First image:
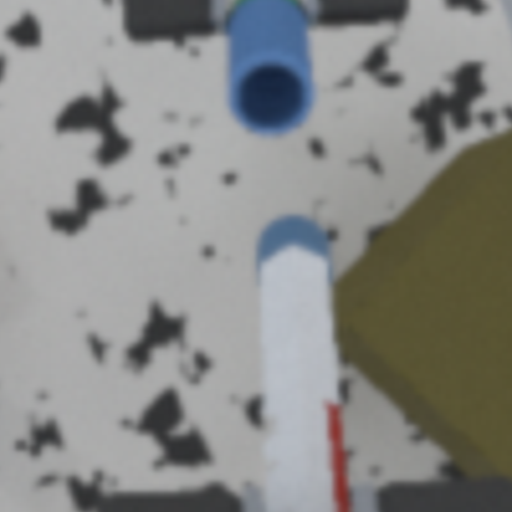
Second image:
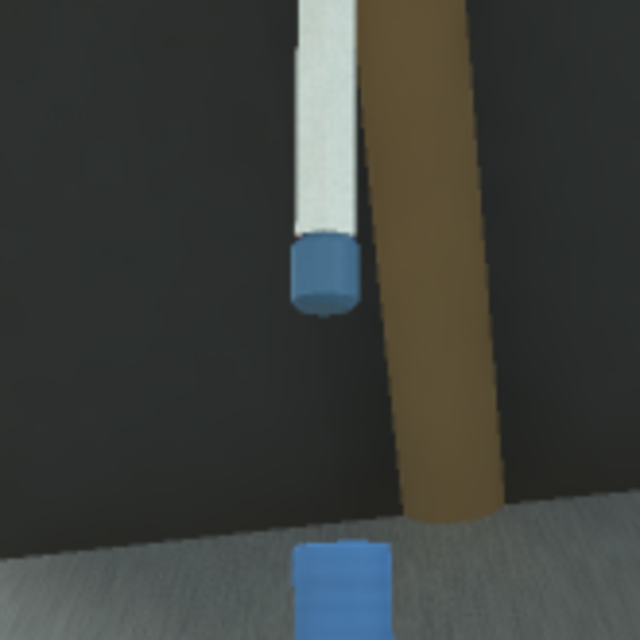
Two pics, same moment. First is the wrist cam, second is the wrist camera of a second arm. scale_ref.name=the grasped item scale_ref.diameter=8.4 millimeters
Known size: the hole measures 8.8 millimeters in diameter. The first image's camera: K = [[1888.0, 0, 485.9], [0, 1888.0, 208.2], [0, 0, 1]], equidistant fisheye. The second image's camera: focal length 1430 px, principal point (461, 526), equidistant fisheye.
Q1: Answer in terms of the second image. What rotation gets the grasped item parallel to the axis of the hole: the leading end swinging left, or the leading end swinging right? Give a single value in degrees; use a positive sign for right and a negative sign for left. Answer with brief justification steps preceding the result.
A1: Leading end at (325, 309)
30 mm back along its center line: (325, 83)
If it were straight, that would be at (324, 83)
The difference has a component of 1.6 px right
At about 7.83 px/mm, that's 1.6 / 7.83 = 0.2 mm
Its rear end leans asin(0.2 / 30) = 0° that way
So: 0
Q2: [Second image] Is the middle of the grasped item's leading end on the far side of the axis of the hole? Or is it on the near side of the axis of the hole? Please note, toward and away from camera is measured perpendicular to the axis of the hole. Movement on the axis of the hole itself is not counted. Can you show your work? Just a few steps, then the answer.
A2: The second image: leading end at (325, 309), hole at (341, 545)
The first image: leading end at (293, 244), hole at (271, 96)
Let g be the gap along the axis, d the offset away from the second image's camera, and s the offset to the right in the second image
s ≈ -1.6 mm
In the second image it looks 29.0 mm out along the axis: 1.0 g - 0.07 d = 29.0
In the first image it looks 17.1 mm out along the axis: 0.34 g + 0.94 d + 0.01 s = 17.1
Solving: g = 29.5 mm, d = 7.5 mm
So: Far side
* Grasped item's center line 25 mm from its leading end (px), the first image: (298, 346)
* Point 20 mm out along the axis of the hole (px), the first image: (273, 155)
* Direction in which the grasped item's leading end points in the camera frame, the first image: [-0.12, -0.40, 0.91]
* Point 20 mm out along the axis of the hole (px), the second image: (338, 374)
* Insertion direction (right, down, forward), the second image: [0.03, 1.00, -0.08]
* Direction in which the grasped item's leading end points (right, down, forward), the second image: [0.02, 1.00, -0.09]
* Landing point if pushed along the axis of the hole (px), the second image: (328, 550)
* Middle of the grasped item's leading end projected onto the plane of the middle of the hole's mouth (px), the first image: (286, 149)
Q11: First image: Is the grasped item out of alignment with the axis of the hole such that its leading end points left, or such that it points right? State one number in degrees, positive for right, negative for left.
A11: 0
